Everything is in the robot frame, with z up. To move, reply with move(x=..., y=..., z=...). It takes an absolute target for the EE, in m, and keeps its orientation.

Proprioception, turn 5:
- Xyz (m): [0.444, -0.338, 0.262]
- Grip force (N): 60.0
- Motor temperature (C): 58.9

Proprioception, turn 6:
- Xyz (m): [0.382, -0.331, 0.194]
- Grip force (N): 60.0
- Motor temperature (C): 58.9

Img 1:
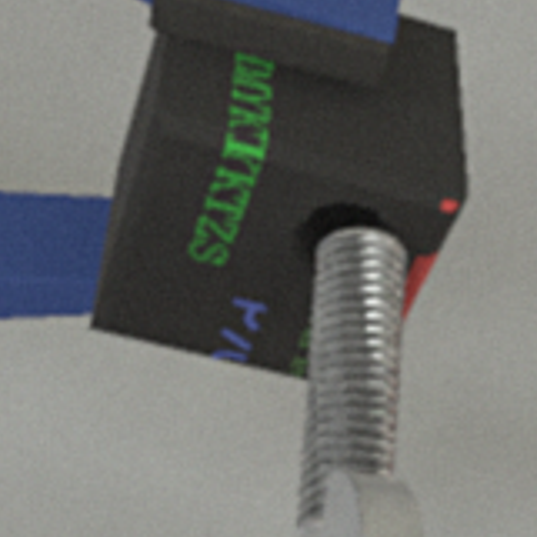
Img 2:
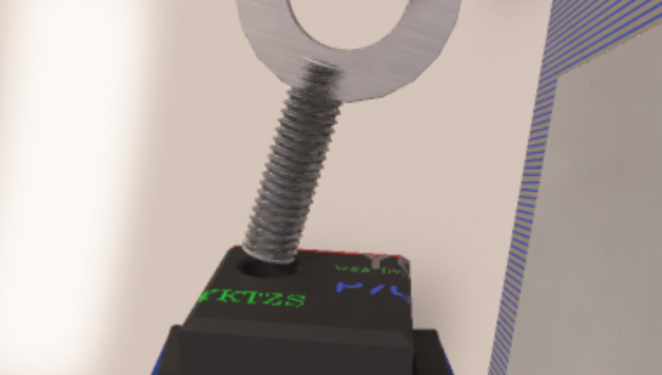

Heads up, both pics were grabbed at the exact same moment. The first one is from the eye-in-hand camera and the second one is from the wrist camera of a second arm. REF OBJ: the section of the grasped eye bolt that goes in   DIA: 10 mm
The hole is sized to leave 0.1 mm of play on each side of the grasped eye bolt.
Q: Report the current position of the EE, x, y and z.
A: [0.382, -0.331, 0.194]
